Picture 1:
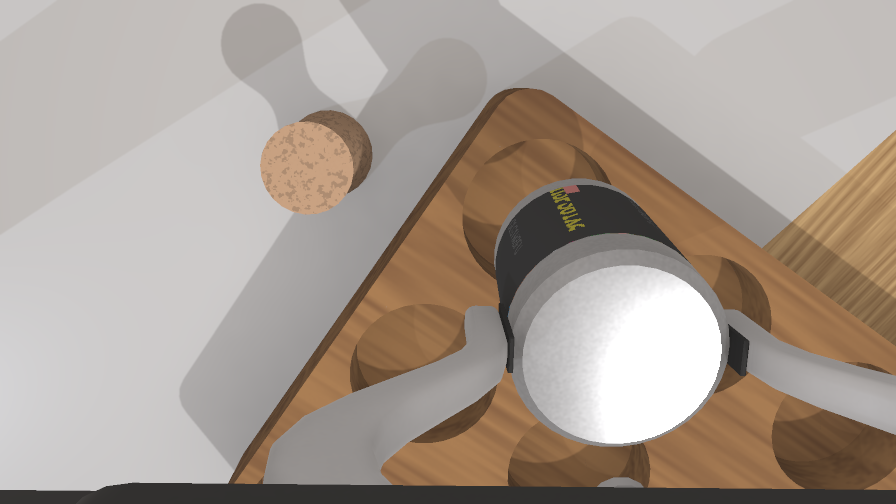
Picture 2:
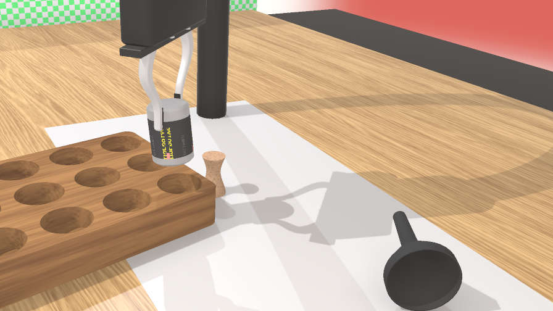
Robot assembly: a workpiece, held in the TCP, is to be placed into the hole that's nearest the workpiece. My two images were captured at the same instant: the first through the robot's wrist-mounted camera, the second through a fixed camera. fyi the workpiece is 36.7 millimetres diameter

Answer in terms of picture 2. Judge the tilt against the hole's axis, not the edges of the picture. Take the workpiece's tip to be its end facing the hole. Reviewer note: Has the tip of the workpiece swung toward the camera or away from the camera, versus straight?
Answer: The tip has swung 4° toward the camera.
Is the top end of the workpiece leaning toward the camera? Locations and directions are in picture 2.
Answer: No
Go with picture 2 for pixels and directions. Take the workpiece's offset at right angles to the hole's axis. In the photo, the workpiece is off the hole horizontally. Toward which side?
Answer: The left side
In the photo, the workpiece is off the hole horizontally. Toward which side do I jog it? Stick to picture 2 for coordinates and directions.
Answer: The right side
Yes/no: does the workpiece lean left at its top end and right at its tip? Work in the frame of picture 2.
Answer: yes
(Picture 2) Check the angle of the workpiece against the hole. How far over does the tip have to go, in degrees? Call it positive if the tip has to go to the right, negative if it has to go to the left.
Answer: -6°
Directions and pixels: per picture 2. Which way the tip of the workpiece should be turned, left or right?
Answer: It should be turned to the left.
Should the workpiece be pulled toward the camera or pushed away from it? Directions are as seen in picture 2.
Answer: pushed
